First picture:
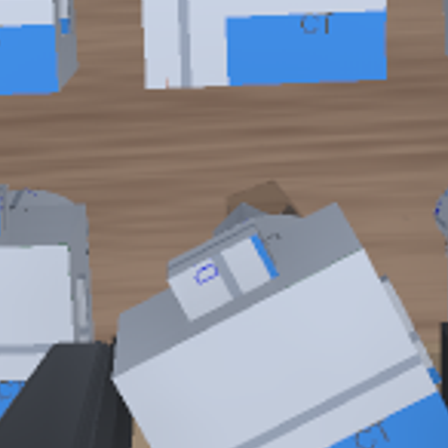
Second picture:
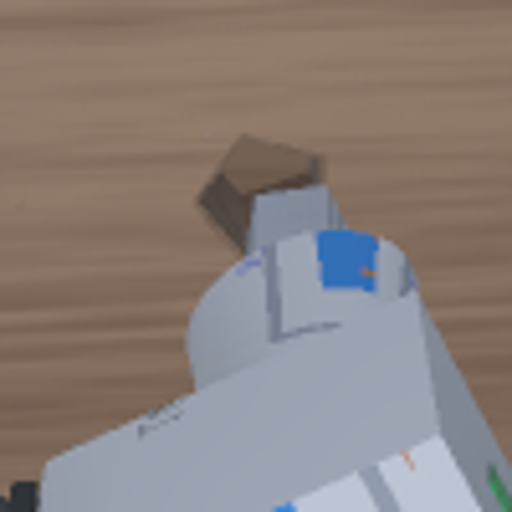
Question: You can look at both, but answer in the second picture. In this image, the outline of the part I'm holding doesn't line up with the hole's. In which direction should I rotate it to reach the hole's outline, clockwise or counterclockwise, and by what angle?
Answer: Clockwise, 25°.

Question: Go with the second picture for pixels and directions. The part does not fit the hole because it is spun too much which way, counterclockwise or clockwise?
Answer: counterclockwise

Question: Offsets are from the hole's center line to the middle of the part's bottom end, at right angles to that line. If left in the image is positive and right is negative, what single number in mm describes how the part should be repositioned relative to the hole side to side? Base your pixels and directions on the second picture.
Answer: +2 mm

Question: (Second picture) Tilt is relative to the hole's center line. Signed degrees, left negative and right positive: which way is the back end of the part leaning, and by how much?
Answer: -3°
